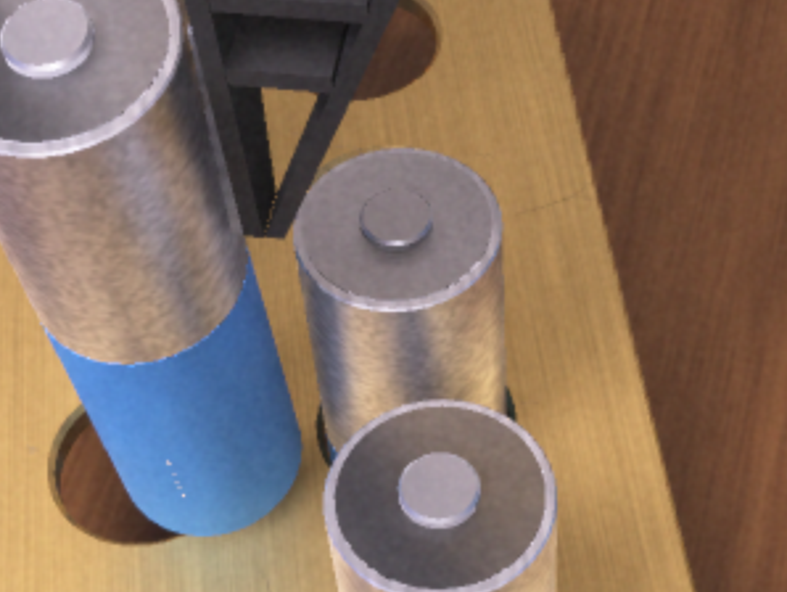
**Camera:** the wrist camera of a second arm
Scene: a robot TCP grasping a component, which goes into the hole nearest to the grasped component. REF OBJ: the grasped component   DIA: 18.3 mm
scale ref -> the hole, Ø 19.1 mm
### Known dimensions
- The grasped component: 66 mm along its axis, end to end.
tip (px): (211, 453)
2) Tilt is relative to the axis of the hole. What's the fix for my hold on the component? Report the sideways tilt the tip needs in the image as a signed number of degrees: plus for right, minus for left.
-3.0°
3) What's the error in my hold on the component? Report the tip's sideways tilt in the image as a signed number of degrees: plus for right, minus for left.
3.0°
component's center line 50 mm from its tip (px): (99, 168)
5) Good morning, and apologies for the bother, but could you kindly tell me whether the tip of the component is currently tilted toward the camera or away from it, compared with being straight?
Away
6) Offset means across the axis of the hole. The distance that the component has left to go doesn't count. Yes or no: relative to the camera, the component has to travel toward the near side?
No
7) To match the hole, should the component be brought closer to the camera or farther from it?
Farther
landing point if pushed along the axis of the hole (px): (213, 458)
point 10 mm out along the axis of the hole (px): (128, 403)
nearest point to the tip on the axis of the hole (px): (144, 452)
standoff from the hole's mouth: 1.1 mm
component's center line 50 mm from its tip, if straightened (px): (117, 111)
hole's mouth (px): (146, 457)
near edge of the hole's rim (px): (169, 535)
